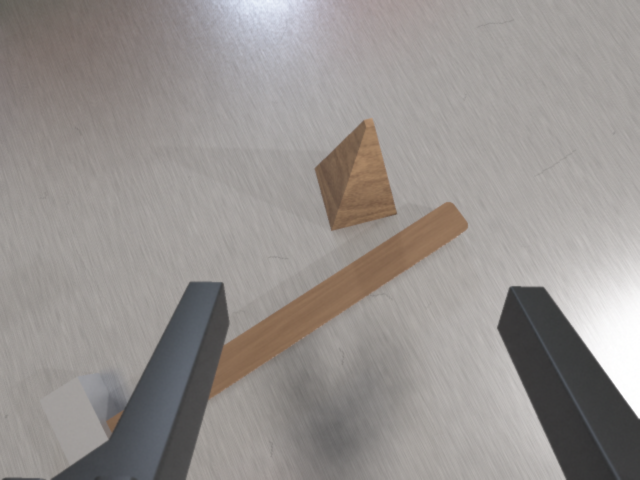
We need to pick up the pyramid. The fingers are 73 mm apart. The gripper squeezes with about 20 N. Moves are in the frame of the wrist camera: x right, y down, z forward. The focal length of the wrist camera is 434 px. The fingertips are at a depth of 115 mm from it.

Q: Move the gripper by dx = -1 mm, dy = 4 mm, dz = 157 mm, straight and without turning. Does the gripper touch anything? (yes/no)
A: yes

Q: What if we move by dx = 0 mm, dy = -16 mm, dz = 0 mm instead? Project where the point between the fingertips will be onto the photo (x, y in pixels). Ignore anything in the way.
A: [364, 244]

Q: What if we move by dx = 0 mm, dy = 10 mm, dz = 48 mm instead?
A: [351, 314]
